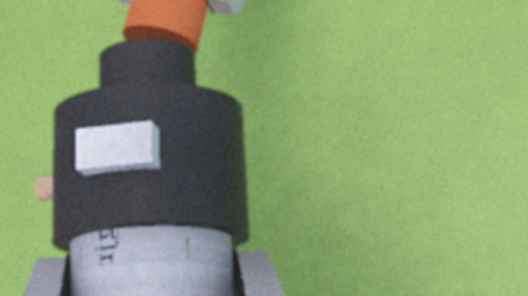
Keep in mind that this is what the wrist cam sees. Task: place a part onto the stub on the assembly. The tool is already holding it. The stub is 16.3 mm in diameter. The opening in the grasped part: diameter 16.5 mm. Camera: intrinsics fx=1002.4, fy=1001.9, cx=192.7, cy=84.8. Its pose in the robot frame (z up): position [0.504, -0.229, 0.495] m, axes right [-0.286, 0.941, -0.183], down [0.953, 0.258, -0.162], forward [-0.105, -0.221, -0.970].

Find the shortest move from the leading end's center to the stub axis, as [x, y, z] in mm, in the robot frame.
[-0.6, 2.3, 1.7]
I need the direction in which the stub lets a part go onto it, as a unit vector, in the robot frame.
[-0.97, -0.10, -0.21]
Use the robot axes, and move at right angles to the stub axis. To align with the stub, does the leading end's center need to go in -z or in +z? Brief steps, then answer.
Move right ≈ 1.8 mm, along [-0.04, 0.96, -0.26]
Move away from the camera ≈ -2.3 mm, along [0.23, -0.25, -0.94]
z: 1.8 × -0.26 + -2.3 × -0.94 = 1.7 mm
Answer: +z
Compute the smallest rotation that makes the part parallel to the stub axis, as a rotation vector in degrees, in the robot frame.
[3, -3, -14]
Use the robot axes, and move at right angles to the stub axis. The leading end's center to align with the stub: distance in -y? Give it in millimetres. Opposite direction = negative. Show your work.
Move right ≈ 1.8 mm, along [-0.04, 0.96, -0.26]
Move away from the camera ≈ -2.3 mm, along [0.23, -0.25, -0.94]
y: 1.8 × 0.96 + -2.3 × -0.25 = 2.3 mm
Answer: -2.3
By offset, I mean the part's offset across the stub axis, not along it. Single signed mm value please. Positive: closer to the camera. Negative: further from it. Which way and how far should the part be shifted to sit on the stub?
2.3
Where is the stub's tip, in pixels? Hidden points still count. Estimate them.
(159, 42)
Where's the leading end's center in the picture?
(147, 55)
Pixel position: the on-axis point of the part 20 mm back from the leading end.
(149, 146)
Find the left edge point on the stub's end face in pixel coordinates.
(122, 32)
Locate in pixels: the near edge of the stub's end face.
(163, 28)
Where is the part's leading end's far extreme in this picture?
(143, 72)
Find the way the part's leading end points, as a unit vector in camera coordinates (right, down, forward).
[-0.04, -0.94, 0.33]
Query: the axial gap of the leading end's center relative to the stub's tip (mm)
2.8
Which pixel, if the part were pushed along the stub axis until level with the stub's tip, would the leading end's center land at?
(150, 43)
